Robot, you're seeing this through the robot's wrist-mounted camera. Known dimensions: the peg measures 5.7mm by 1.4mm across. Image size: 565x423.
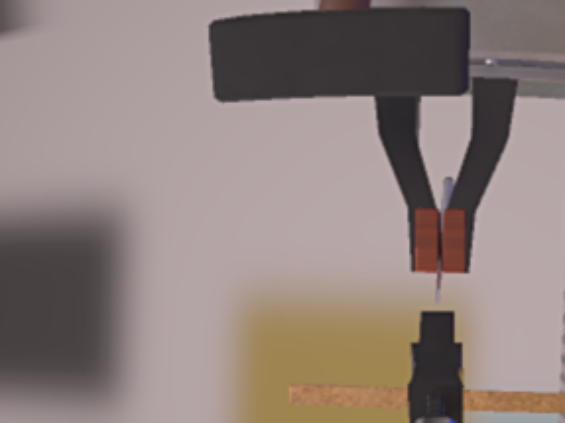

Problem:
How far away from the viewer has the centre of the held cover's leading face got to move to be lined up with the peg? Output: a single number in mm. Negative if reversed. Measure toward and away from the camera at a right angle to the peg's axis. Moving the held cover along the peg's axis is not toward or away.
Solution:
-1
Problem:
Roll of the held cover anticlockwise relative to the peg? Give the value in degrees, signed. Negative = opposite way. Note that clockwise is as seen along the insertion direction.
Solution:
1
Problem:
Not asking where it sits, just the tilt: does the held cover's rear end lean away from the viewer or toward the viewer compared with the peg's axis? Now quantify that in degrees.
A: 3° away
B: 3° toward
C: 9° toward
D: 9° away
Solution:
D
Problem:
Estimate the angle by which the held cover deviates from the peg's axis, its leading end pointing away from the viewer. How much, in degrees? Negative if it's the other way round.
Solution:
-9
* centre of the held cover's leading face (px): (437, 329)
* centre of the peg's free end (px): (437, 296)
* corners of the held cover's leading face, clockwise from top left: (420, 310), (454, 310), (454, 347), (421, 347)
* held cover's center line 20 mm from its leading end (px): (436, 373)
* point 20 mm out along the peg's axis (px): (434, 325)
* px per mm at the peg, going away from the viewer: 2.7
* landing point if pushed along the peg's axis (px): (440, 299)
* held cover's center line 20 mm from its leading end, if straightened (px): (434, 364)
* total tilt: 9°
